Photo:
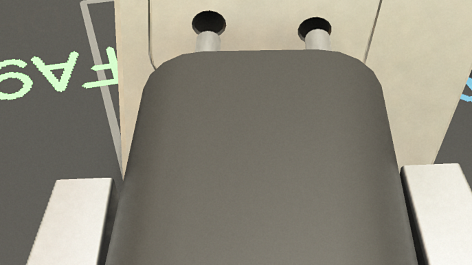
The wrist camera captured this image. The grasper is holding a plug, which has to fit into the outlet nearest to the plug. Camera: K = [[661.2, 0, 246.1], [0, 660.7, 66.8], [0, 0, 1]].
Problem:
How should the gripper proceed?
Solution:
Tilt the plug's back end 2.4 degrees right, pivoting on its leading end. Roll it 7.3 degrees clockwise, as seen from its back end. Then guide it straight in.
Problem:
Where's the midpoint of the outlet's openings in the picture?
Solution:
[262, 27]
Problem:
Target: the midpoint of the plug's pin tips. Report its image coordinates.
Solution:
[262, 38]
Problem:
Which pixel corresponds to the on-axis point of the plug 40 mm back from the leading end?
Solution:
[261, 226]
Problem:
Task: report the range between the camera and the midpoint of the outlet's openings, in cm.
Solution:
11.8 cm
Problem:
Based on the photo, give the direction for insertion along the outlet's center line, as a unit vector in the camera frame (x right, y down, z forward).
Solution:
[-0.02, -0.65, 0.76]
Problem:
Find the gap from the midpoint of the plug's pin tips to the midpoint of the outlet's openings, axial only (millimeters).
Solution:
3.3 mm
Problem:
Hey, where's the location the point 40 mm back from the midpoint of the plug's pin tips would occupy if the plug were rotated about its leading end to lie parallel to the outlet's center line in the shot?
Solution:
[275, 229]
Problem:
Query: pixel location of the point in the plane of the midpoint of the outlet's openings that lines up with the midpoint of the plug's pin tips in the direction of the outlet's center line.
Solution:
[262, 27]
